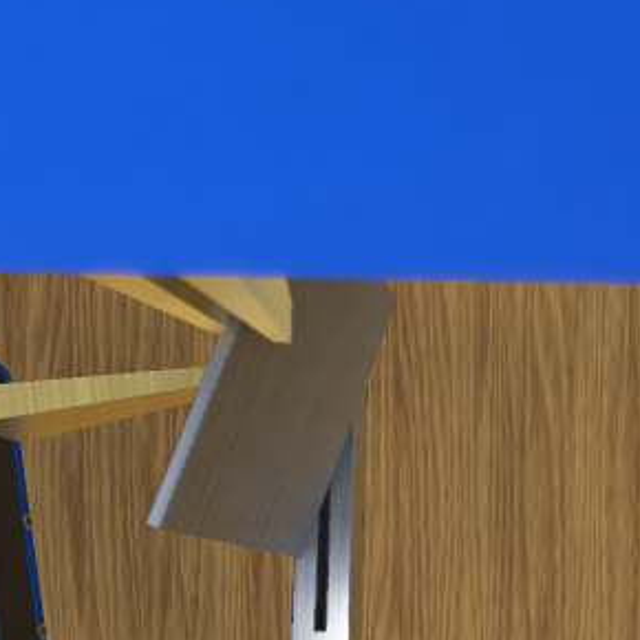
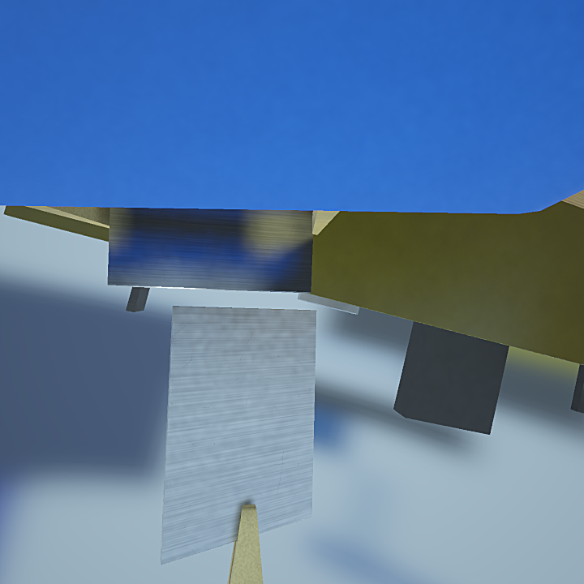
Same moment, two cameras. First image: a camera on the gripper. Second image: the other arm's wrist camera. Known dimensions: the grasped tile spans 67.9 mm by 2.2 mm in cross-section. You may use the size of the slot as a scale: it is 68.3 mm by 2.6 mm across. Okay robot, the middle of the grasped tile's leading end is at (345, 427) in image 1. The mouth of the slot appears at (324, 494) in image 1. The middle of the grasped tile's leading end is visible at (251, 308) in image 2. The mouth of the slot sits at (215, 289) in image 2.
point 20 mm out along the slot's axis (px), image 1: (315, 485)
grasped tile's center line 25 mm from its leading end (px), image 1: (327, 407)
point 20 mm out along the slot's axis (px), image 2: (213, 336)
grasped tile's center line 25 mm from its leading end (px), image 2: (249, 364)
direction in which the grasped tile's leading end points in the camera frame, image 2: [0.03, -1.00, 0.06]
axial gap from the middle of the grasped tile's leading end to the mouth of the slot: 7.9 mm
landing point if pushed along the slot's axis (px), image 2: (252, 290)
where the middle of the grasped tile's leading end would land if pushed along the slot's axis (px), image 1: (348, 433)

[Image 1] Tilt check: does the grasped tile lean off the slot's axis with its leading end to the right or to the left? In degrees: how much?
4° right

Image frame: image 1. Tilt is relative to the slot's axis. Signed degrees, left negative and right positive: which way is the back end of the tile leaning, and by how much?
-4°

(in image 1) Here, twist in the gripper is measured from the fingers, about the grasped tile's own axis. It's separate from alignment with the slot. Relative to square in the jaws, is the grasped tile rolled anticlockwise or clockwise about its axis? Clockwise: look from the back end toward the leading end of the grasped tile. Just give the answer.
clockwise

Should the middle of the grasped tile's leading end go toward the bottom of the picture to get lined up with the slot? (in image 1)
yes

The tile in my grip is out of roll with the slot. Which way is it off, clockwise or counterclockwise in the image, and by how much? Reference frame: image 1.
Clockwise, by 18°.

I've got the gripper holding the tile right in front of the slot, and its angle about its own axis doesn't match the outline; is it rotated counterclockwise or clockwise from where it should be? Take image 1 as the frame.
It's rotated 18° clockwise from where it should be.

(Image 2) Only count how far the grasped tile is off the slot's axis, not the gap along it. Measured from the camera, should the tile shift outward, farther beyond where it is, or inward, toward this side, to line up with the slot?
Inward

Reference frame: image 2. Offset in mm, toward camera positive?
-5.8 mm

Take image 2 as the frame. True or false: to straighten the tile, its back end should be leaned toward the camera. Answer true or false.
false

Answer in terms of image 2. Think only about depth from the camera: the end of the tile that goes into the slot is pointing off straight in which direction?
Away from the camera
